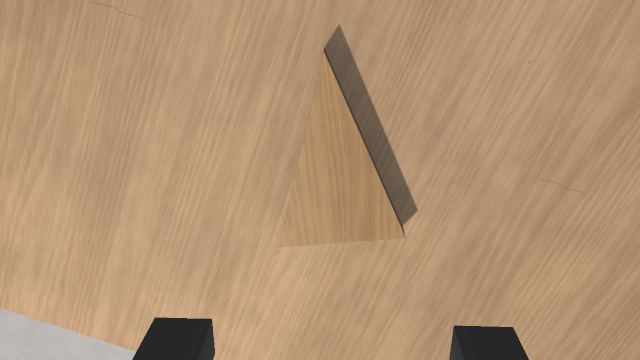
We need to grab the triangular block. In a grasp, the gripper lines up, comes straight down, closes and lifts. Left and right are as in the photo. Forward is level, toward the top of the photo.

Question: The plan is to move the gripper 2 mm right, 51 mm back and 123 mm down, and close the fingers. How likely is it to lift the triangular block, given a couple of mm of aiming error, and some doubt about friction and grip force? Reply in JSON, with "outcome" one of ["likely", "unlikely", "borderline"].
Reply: {"outcome": "unlikely"}

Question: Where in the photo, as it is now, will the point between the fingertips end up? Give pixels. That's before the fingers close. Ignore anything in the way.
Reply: (337, 259)

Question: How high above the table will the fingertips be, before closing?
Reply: 12 mm

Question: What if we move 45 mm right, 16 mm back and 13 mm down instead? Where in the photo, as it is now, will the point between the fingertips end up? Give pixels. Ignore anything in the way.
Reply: (487, 357)

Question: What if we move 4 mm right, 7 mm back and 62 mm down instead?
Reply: (344, 244)

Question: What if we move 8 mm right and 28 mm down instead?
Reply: (360, 277)

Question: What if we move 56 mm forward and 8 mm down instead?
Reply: (334, 119)

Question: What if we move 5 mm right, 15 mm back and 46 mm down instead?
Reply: (347, 285)

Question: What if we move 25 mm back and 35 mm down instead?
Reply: (332, 328)
